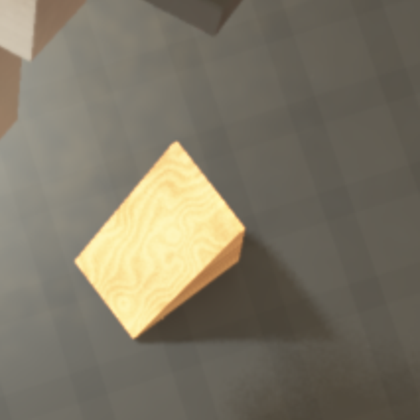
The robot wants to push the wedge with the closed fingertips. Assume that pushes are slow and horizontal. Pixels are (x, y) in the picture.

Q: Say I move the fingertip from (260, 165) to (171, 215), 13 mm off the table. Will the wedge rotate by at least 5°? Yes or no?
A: Yes
